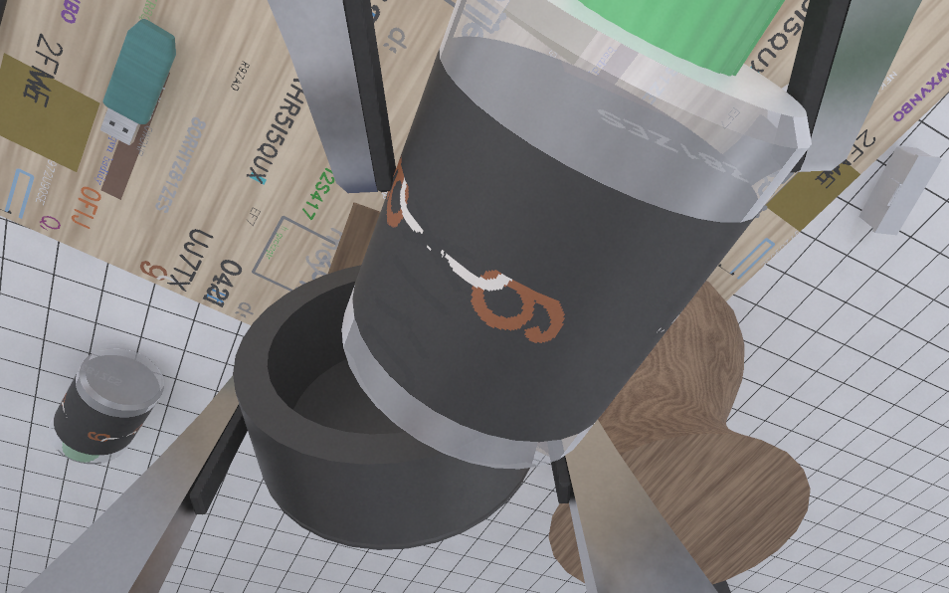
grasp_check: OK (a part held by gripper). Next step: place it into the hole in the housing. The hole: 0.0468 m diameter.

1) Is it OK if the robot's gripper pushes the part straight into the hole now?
No. Swing the part's back end 22 degrees left and 4 degrees to the far side, pivoting on its leading end. Shift the part 12.4 mm left and 24.2 mm to the far side. Then push it straight in.
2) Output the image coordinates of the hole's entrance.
[392, 341]
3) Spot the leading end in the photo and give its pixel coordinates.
[467, 364]
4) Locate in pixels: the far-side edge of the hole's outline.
[392, 275]
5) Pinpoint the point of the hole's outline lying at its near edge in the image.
[392, 433]
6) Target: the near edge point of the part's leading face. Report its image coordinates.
[478, 462]
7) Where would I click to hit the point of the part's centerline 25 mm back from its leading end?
[541, 229]
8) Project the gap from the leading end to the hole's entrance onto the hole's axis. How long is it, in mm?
14.5 mm
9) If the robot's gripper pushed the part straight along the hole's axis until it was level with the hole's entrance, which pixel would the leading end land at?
[468, 430]
